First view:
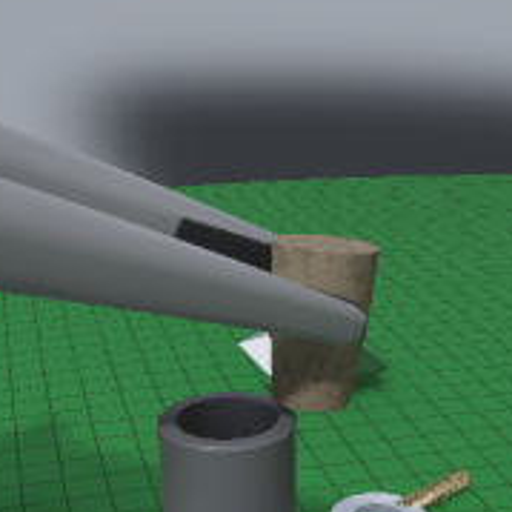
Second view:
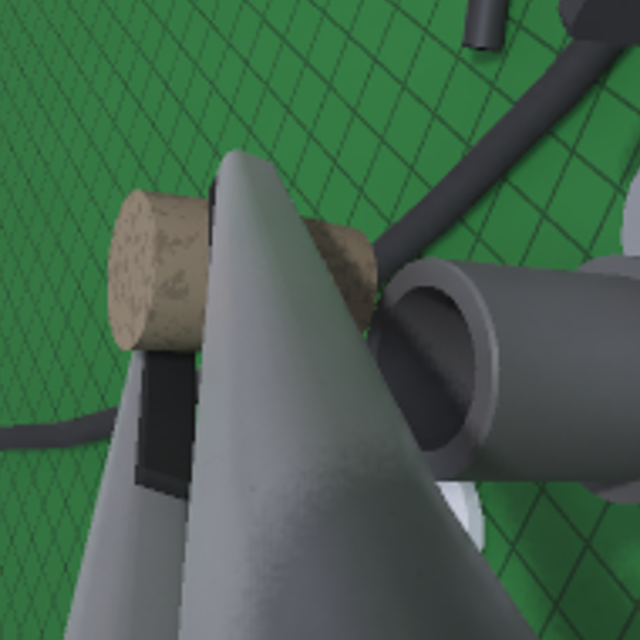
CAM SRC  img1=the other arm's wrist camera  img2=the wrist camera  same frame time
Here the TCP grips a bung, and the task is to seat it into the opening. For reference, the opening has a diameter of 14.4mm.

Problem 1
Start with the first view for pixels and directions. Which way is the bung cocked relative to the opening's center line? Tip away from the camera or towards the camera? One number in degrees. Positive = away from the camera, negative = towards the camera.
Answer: -6

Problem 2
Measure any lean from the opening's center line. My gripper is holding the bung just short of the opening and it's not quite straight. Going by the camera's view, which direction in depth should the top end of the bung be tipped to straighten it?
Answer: Toward the camera

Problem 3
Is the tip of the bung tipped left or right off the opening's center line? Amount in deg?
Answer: 5 degrees left

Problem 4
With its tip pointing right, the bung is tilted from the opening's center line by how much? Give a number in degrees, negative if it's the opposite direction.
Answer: -5

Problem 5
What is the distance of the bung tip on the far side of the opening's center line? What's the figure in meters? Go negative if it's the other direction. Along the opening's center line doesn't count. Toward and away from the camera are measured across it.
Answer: 0.0025

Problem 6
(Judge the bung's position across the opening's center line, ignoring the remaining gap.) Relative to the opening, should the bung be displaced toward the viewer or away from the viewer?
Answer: Toward the viewer

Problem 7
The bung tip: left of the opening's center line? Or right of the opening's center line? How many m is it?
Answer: 0.0117 m right

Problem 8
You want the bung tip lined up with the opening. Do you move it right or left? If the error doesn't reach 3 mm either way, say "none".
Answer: left
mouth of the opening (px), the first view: x=226, y=417
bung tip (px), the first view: x=310, y=399
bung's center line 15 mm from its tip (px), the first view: x=320, y=295
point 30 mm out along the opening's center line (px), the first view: x=223, y=205
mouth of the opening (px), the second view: x=423, y=367
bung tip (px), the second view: x=350, y=284
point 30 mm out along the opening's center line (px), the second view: x=117, y=352
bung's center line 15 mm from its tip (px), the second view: x=205, y=274
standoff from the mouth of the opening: 0.0016 m
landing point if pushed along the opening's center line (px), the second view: x=364, y=286
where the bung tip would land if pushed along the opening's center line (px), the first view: x=310, y=410
